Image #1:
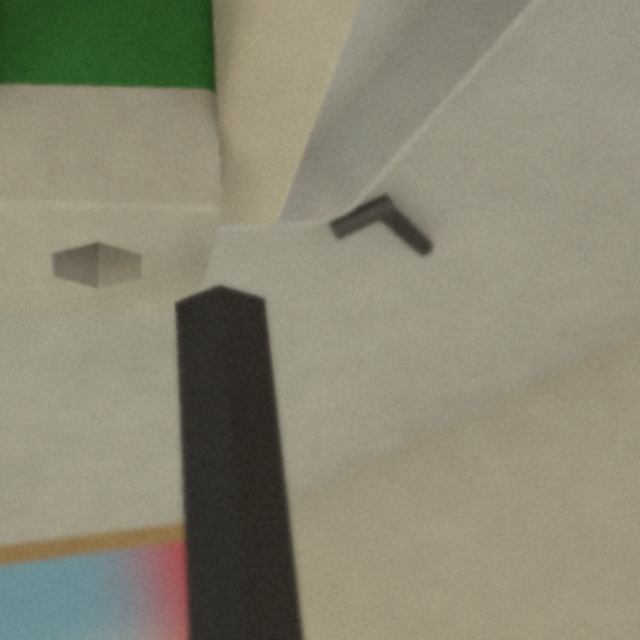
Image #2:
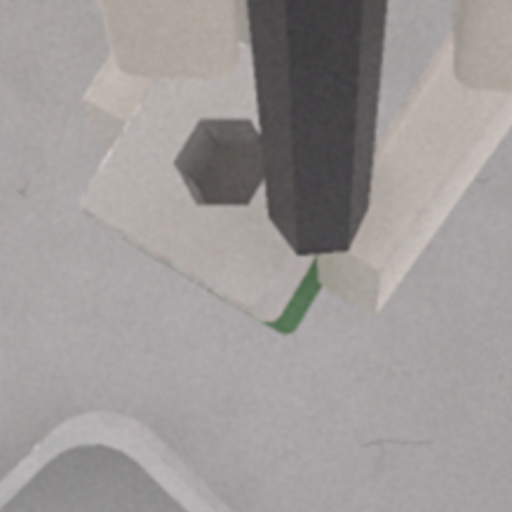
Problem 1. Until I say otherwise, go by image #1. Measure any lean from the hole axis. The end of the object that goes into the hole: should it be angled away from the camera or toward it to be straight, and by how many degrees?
Toward the camera, 12°
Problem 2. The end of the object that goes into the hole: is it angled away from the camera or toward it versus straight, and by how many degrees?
Away from the camera, 12°
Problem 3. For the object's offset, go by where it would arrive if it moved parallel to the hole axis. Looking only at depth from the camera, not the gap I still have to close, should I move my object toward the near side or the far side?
Toward the near side.
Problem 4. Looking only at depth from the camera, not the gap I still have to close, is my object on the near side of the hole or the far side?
It's on the far side.
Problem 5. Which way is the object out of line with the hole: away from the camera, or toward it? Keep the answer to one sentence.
It is out of line away from the camera.
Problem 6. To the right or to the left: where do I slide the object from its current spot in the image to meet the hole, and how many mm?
To the left, 10 mm
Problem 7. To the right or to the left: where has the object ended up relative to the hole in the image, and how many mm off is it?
To the right, 10 mm
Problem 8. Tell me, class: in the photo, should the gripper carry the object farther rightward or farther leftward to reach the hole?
It should carry it farther leftward.
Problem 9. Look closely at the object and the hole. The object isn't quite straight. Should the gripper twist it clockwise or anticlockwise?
clockwise
